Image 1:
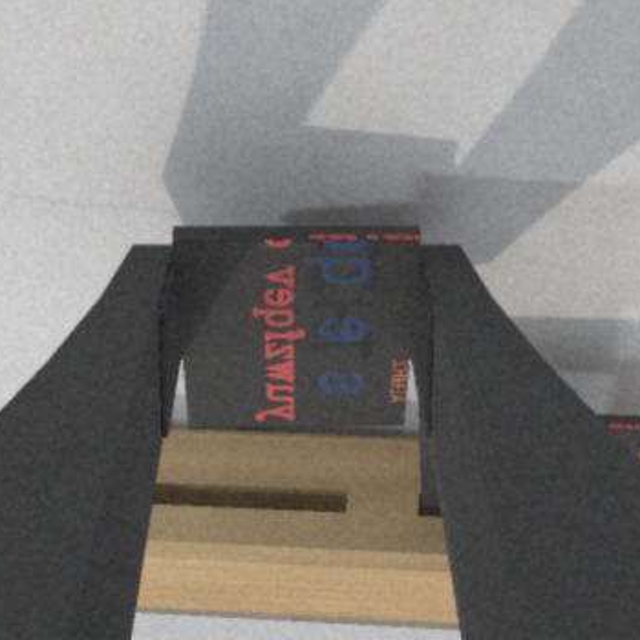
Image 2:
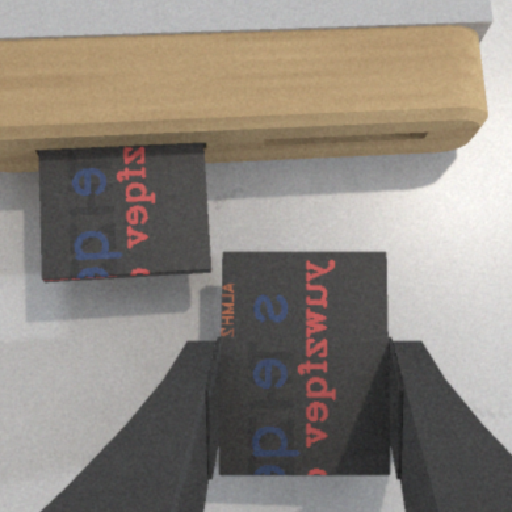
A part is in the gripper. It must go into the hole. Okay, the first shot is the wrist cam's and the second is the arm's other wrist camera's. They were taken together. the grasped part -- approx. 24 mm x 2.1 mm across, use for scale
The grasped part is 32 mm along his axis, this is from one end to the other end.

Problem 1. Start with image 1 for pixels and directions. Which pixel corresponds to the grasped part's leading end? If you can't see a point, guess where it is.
(296, 419)
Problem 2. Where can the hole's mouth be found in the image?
(244, 497)
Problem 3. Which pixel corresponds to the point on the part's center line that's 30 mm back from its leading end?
(296, 245)
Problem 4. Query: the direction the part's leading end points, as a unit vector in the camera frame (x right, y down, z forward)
[0.00, 0.71, 0.70]
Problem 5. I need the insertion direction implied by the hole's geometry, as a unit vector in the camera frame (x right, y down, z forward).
[0.08, 0.70, 0.71]
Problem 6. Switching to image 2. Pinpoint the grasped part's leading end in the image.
(304, 252)
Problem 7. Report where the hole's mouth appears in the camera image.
(345, 139)
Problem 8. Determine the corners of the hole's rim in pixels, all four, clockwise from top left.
(264, 139), (428, 132), (424, 138), (263, 146)
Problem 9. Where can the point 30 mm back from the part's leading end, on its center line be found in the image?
(304, 460)
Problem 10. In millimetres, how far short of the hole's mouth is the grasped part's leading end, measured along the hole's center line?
17.2 mm
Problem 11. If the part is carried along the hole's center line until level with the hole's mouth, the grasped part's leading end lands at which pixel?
(295, 141)
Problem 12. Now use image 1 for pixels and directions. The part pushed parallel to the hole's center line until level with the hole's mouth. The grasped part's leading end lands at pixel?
(307, 498)
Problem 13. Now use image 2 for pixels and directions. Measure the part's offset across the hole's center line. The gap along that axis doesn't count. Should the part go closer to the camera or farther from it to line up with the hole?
Farther
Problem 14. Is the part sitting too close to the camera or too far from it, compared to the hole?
Too close
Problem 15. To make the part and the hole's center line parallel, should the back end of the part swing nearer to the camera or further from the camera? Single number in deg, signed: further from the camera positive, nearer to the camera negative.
0
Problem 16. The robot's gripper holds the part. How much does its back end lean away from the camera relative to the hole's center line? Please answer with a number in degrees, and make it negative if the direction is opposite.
0
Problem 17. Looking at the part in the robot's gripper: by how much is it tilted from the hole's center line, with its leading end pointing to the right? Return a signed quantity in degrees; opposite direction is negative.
+5
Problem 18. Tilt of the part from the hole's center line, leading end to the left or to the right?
right
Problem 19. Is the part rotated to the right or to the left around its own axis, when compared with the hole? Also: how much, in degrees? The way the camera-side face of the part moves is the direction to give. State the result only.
left, 5°
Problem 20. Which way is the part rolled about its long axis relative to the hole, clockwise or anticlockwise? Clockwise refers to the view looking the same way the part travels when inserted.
anticlockwise
